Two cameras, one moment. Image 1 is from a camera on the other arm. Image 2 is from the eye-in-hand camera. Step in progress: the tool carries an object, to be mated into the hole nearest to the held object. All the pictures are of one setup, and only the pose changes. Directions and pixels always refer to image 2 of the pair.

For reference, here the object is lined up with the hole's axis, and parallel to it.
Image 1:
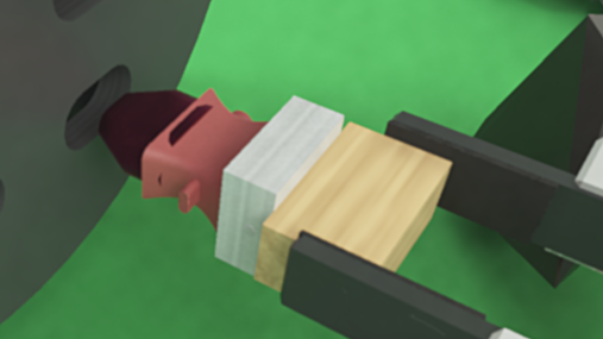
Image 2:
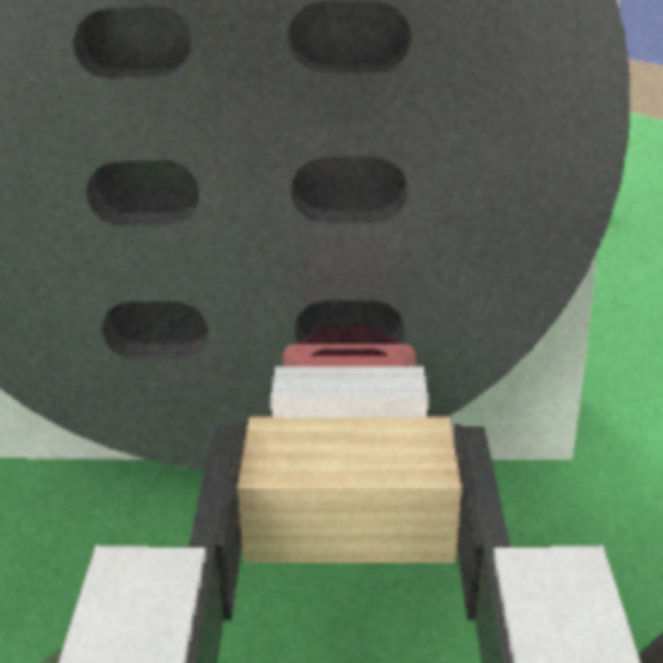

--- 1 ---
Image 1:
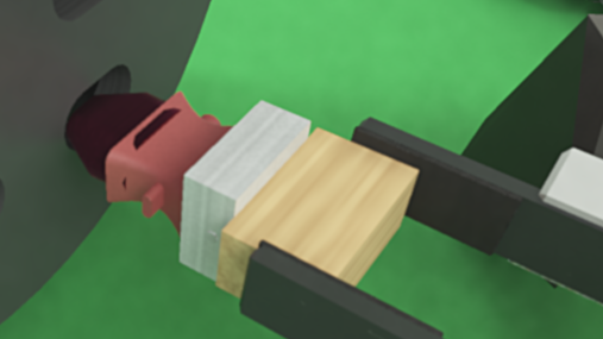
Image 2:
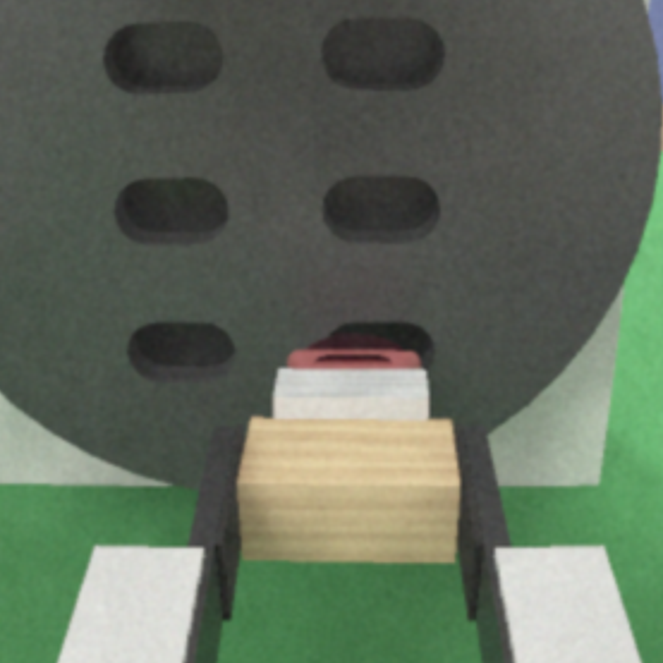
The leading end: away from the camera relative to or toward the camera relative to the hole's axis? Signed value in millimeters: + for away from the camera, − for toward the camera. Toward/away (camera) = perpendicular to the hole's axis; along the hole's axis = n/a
-1.0
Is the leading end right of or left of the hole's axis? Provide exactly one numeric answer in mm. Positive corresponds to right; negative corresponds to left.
-4.7
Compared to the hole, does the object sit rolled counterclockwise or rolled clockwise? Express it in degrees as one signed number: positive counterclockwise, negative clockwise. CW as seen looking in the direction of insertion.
0
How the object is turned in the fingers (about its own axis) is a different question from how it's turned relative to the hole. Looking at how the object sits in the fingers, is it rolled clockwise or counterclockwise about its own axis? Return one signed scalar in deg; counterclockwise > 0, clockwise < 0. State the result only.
0
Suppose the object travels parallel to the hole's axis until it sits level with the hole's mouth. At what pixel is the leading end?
[354, 348]
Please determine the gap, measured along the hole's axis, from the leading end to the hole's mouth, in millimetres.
0.3

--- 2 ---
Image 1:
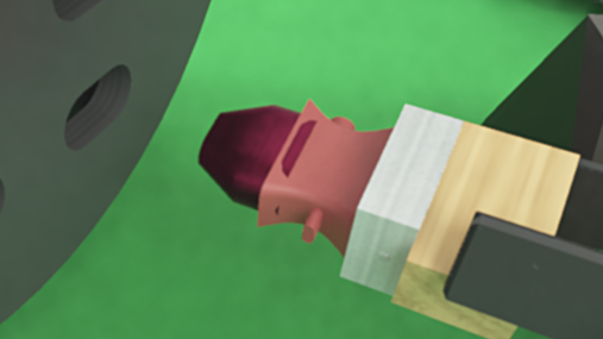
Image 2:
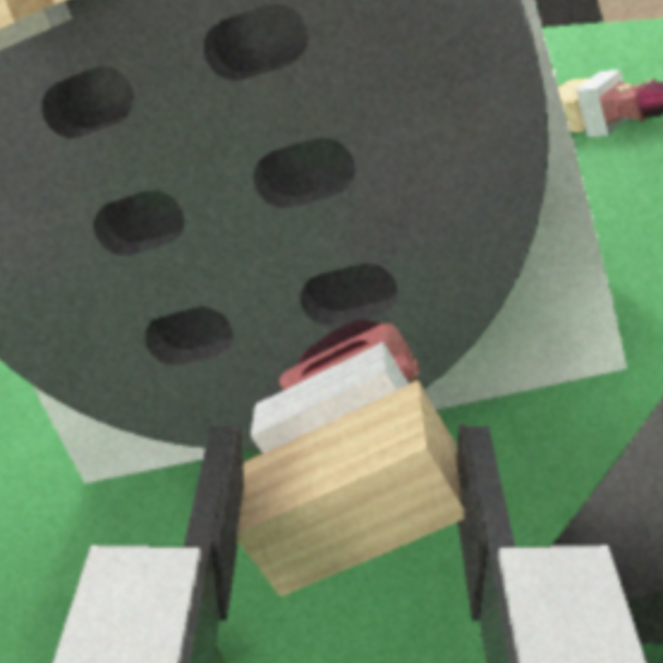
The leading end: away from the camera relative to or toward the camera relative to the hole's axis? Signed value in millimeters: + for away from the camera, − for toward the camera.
-2.7
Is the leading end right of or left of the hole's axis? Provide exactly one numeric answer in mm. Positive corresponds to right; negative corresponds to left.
2.7
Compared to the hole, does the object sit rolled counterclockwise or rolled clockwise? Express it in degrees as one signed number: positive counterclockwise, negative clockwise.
10
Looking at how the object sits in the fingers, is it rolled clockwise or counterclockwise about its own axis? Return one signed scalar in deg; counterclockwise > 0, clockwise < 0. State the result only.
29
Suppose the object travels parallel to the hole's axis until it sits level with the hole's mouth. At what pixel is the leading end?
[364, 288]
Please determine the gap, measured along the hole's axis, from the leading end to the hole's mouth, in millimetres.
22.9
